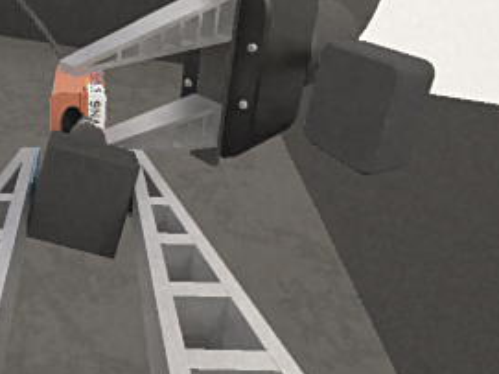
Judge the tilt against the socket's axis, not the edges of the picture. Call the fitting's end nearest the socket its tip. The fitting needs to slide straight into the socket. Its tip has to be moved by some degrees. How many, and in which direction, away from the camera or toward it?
14 degrees, toward the camera.
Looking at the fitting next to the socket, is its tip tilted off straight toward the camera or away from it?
Its tip is tilted off away from the camera.
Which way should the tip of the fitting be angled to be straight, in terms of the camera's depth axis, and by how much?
Toward the camera, 14°
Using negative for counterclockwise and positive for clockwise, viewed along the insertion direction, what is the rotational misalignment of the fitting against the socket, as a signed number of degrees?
+14°
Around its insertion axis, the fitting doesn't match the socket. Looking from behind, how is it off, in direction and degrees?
Clockwise by 14°
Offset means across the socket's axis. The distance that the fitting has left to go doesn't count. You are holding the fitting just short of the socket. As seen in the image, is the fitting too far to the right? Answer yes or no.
Yes
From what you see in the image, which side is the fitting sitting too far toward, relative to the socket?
The right
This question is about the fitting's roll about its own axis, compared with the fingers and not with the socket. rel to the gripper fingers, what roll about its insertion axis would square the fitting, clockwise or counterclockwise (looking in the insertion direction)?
counterclockwise
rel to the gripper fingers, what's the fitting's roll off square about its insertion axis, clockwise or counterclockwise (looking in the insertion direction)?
clockwise
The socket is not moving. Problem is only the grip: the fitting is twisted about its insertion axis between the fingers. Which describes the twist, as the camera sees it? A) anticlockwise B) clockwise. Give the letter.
B
